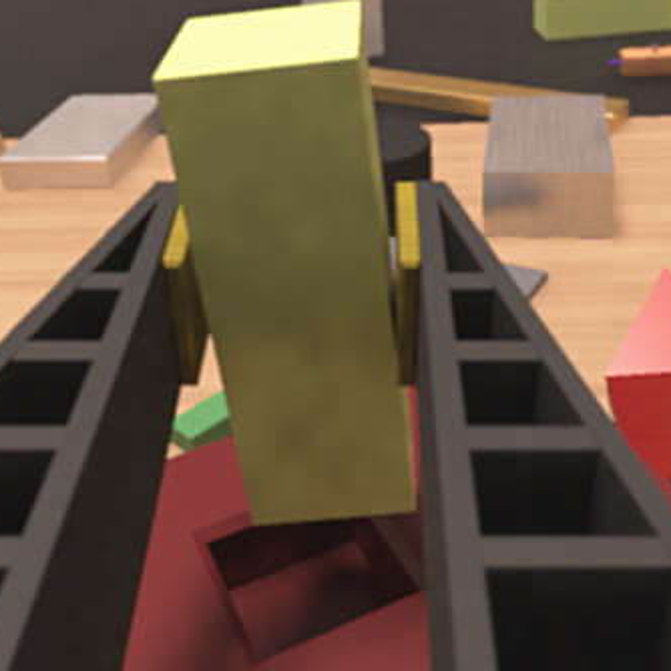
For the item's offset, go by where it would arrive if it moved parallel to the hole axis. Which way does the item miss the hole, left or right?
right
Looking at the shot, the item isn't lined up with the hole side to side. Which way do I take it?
Left
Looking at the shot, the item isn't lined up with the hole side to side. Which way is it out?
Right
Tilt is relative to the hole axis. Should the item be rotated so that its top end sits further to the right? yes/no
yes
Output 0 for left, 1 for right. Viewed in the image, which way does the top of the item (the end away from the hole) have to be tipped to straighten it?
1
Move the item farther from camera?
No
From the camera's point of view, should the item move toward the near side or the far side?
Toward the near side.
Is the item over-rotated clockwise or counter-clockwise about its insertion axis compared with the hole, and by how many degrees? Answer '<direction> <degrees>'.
clockwise 26.3
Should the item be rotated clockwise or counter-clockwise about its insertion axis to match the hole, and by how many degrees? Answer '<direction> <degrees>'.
counter-clockwise 26.3
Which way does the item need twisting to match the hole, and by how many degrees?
Counterclockwise, 26.3°
